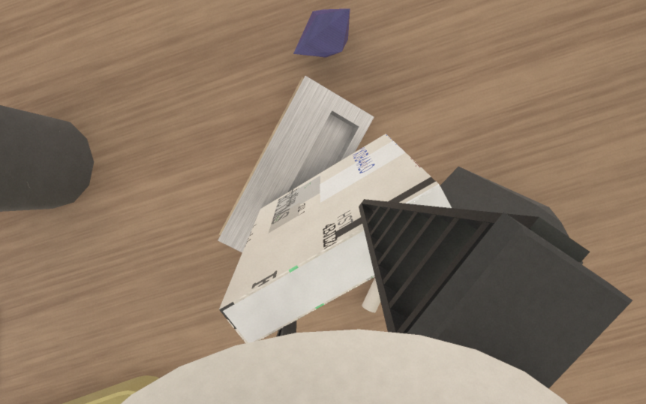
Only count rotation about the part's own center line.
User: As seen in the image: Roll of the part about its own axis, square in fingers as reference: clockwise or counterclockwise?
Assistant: Clockwise
